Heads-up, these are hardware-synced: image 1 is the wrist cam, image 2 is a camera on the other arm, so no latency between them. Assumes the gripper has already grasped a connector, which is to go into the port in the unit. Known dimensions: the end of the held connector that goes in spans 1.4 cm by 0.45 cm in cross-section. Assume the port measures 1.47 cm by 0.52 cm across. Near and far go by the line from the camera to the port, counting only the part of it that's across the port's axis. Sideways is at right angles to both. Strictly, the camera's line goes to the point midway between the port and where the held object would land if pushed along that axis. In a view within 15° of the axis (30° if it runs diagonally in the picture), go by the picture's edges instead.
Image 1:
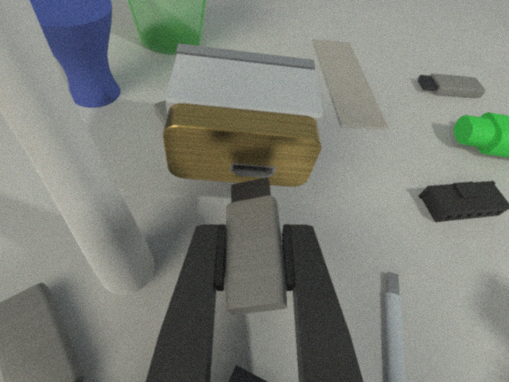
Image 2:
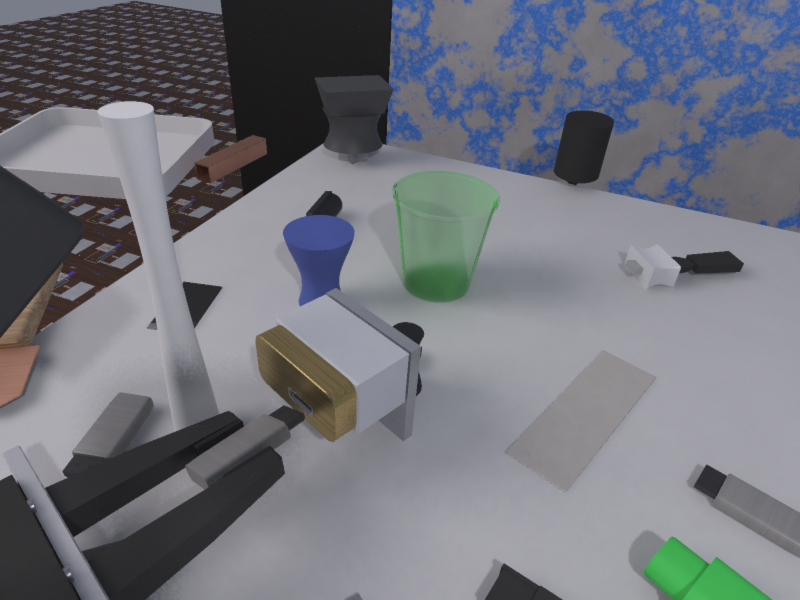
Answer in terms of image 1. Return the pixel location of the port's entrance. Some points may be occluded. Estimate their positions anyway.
[252, 170]
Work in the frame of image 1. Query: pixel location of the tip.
[250, 183]
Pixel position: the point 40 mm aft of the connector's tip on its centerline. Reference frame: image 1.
[256, 292]
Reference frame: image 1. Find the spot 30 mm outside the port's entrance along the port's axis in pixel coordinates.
[252, 246]
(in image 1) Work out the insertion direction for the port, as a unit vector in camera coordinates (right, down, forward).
[0.00, -0.81, 0.59]
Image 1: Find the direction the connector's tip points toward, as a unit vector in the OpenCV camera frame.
[-0.05, -0.82, 0.57]
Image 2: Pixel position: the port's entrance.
[300, 402]
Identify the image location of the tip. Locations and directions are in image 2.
[295, 413]
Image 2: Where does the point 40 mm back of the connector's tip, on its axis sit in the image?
[208, 471]
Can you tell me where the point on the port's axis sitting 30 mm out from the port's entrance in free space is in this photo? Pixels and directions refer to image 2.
[235, 442]
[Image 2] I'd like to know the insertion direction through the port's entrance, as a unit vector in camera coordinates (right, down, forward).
[0.71, -0.39, 0.59]
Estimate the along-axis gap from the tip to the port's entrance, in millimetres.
2.7 mm
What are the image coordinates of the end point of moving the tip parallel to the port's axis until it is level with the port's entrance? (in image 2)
[300, 409]
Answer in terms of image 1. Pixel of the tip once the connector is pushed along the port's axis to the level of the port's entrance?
[251, 177]
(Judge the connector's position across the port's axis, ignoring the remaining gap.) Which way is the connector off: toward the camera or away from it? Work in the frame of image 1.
Away from the camera, 4.1 mm.
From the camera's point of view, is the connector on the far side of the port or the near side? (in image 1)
The far side
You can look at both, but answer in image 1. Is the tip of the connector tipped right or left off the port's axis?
Left
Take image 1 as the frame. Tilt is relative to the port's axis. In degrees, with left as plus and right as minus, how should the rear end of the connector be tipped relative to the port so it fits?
+3°
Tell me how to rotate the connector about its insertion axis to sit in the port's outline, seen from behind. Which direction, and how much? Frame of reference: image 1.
Clockwise, 23 degrees
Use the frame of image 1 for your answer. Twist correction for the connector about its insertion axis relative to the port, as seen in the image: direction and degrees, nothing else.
clockwise 23°
